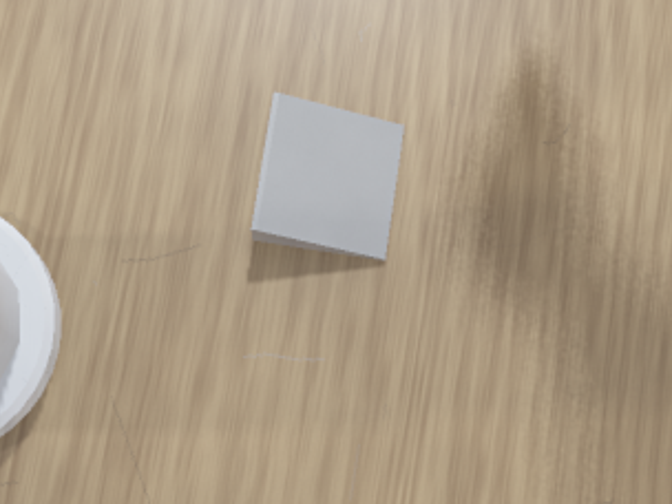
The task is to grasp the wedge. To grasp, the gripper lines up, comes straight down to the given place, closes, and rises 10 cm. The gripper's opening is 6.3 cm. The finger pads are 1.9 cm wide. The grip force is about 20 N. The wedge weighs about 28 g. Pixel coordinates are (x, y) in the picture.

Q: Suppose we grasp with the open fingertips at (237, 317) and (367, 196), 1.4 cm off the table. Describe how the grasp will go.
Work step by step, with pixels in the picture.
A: Way in: clear.
The fingers overlap it by 0.4 cm from their tips.
They meet a corner or a slope.
That's too steep for friction to hold.
Answer: It slips out of the fingers as they lift.
